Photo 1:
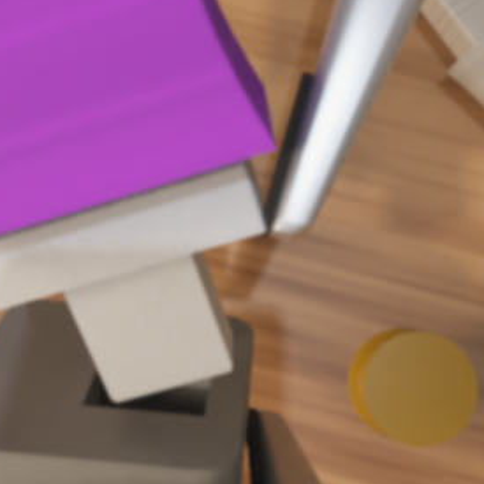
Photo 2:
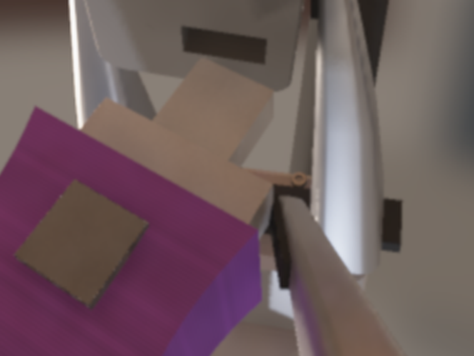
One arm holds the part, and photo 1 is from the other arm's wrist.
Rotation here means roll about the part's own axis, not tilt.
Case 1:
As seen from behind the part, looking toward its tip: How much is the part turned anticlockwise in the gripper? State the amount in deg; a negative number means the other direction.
8.5
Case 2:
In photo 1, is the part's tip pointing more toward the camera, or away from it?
Away
